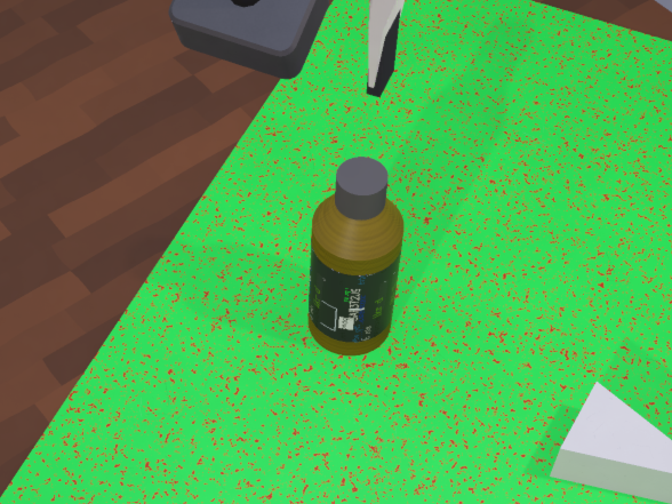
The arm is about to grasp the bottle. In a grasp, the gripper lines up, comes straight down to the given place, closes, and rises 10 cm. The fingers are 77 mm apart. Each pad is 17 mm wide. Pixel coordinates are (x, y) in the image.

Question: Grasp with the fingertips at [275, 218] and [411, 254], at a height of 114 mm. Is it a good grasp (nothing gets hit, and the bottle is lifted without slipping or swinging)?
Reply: No
